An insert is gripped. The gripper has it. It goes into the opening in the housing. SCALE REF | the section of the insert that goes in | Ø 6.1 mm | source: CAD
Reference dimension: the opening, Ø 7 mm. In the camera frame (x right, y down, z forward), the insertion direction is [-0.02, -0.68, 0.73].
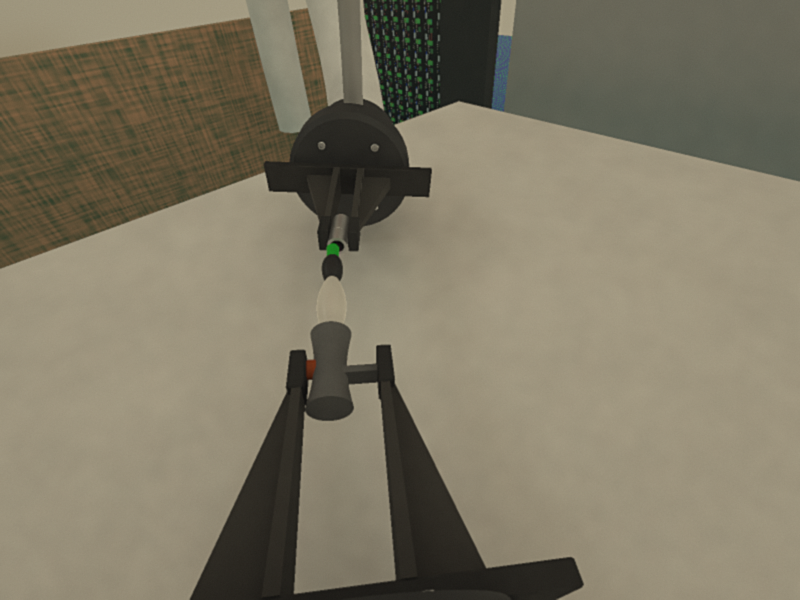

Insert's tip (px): (332, 248)
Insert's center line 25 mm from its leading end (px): (332, 280)
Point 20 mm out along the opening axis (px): (332, 270)
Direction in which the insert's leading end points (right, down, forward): [-0.12, -0.70, 0.71]
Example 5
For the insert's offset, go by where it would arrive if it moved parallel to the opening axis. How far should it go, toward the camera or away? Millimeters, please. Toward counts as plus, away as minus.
-2.6 mm
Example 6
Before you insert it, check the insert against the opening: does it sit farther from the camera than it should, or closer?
Closer
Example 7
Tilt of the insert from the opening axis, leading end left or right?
Left
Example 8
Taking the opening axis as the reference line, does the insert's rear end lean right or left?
Right
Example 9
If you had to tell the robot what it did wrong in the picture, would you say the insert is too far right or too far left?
I'd say it's too far left.
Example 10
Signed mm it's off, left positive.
2.0 mm
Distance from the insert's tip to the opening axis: 3.3 mm
